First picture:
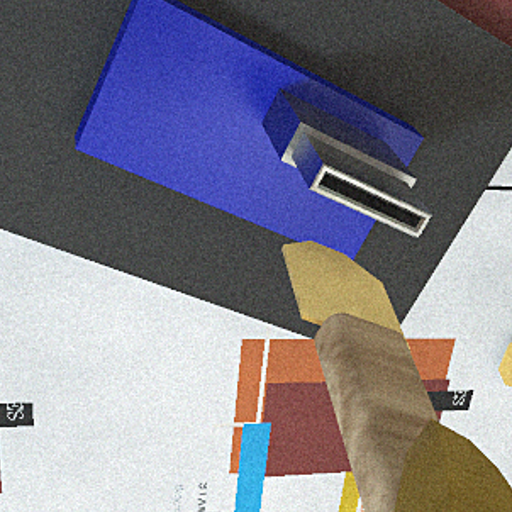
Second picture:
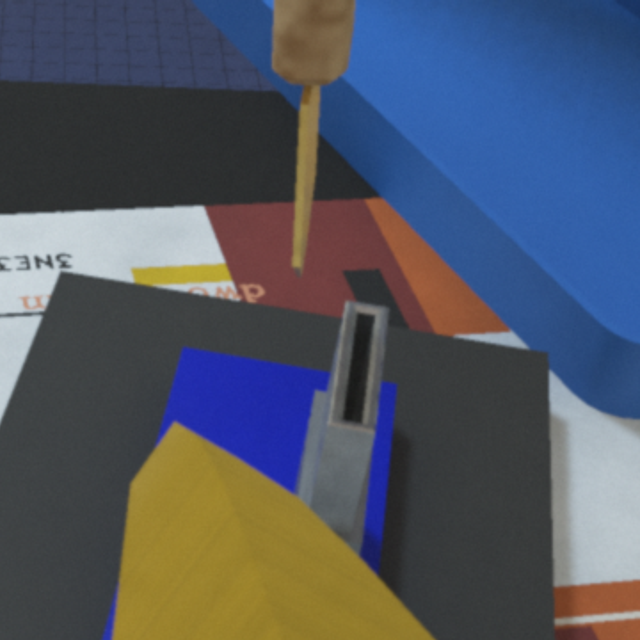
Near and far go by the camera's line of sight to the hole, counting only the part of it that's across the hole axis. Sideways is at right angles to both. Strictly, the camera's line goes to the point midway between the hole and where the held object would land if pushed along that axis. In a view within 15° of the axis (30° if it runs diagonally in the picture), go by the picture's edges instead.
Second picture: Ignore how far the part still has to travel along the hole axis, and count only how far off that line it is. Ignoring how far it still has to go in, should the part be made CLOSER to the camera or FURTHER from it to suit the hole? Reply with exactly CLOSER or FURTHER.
CLOSER

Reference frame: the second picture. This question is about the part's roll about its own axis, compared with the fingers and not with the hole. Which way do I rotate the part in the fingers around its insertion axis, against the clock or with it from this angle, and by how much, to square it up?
With the clock, 2.0°

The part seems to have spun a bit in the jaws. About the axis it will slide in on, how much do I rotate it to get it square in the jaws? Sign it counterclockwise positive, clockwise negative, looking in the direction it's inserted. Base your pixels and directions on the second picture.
-2.0°

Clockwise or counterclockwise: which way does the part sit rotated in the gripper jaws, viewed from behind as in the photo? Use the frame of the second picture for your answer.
Counterclockwise

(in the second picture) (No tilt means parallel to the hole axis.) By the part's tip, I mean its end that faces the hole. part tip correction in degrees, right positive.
-6.1

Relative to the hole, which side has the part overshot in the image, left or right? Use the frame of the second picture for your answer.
Left

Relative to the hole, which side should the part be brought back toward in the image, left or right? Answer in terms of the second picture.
Right
